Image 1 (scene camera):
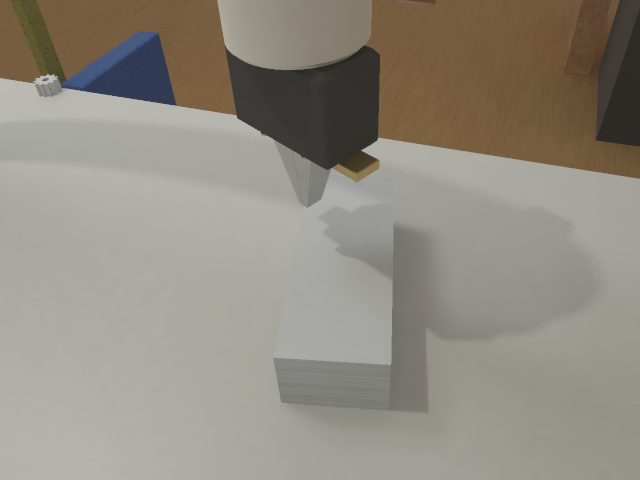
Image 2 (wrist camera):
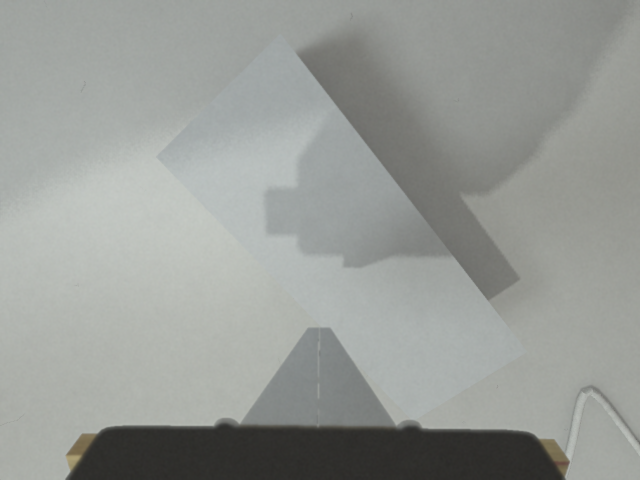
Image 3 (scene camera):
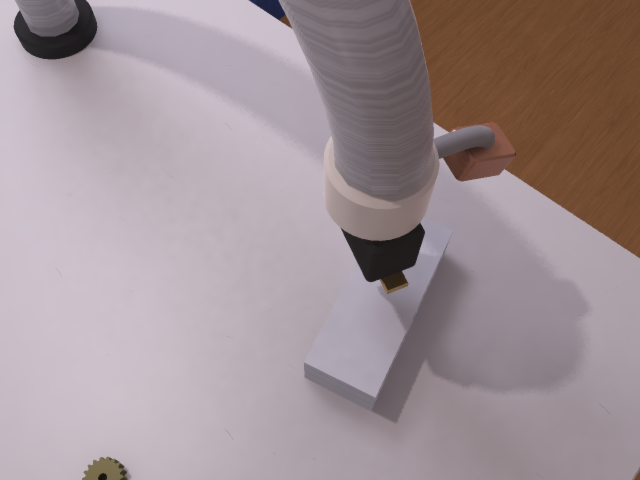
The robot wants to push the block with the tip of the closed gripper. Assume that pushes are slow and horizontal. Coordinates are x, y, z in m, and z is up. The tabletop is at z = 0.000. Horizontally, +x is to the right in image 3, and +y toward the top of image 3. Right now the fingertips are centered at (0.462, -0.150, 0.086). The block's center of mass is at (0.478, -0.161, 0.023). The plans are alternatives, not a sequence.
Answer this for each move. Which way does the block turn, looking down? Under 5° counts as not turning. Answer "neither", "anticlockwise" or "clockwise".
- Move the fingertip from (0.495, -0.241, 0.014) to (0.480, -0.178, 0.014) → clockwise
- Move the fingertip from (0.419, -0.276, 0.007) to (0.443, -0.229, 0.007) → neither
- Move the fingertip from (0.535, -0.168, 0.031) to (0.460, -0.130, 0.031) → anticlockwise
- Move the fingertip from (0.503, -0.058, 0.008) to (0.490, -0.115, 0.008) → neither
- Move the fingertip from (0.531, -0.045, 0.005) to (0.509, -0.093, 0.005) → neither
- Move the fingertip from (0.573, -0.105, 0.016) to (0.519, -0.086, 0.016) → anticlockwise
